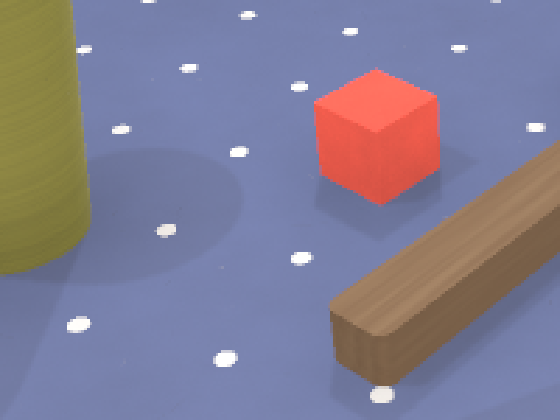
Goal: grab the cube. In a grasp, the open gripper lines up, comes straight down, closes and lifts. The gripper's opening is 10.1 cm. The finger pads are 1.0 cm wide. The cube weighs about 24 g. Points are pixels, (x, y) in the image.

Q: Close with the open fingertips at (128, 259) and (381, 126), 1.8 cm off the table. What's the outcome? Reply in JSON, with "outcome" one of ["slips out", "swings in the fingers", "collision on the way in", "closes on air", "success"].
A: {"outcome": "collision on the way in"}
